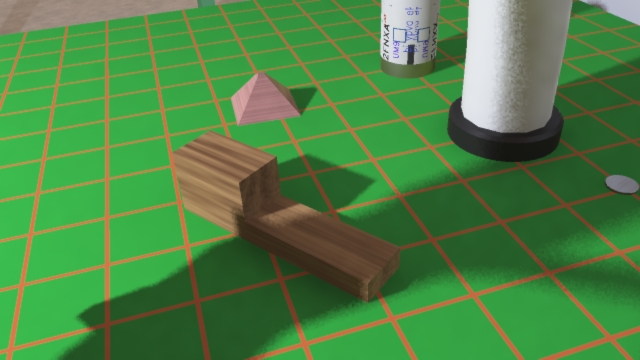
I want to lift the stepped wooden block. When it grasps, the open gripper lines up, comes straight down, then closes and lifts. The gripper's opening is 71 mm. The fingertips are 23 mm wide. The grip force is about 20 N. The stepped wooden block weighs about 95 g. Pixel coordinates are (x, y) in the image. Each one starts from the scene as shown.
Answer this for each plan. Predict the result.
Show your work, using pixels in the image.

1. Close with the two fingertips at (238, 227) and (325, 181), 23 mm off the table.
Way in: clear.
The fingers overlap it by 25 mm from their tips.
They only catch its edge, so the first finger pushes it aside.
Answer: A finger catches its edge, and pushes it aside.

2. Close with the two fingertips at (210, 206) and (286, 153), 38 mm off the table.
Way in: clear.
The fingers overlap it by 10 mm from their tips.
Width at the pads: 35 mm
Once gripped, the pads press on it head-on.
Weight: about 95 g
Center of mass: (257, 203), 2 mm horizontally from the middle of where it's gripped
The pads can hold that.
Answer: It's held firmly, and lifts cleanly.
